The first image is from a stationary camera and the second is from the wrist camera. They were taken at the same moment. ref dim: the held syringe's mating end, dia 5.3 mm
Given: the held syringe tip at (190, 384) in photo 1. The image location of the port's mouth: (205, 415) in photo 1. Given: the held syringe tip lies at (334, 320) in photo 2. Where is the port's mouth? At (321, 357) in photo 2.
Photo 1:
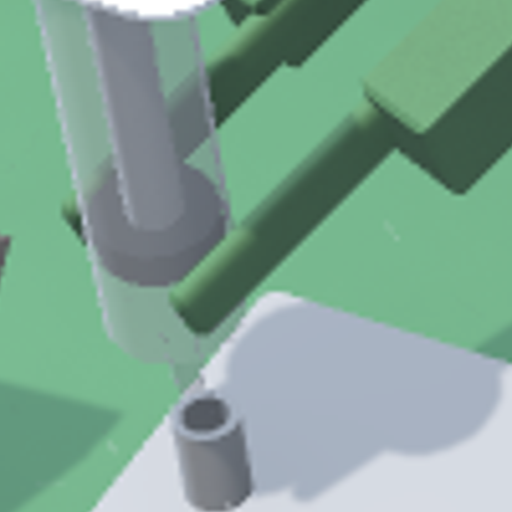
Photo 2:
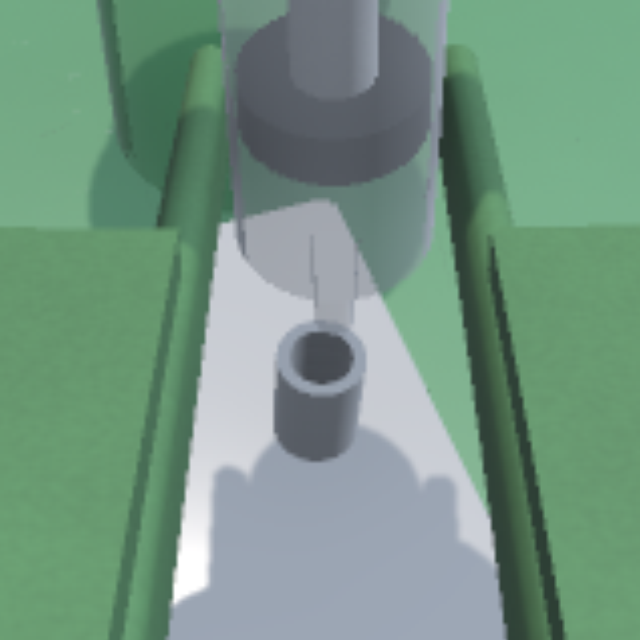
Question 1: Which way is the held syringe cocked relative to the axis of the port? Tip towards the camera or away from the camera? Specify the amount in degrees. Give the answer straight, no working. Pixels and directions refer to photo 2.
towards, 3 degrees
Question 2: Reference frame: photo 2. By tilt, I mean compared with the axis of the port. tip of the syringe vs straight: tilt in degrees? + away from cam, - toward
-3°
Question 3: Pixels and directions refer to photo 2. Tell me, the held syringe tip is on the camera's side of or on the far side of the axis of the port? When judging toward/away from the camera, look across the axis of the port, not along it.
far side
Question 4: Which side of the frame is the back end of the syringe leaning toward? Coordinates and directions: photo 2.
Left
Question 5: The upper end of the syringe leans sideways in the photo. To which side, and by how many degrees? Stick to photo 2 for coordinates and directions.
Left, 4°
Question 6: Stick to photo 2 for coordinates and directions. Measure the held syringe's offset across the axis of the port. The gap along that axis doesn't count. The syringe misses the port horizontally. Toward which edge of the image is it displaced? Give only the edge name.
right
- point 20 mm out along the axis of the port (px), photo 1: (188, 317)
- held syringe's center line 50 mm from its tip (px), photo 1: (143, 148)
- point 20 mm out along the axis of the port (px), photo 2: (331, 251)
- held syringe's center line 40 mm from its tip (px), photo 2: (333, 51)
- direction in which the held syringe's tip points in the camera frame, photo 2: [0.00, 0.78, 0.62]
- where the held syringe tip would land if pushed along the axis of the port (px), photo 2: (331, 350)
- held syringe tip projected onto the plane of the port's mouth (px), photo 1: (195, 414)
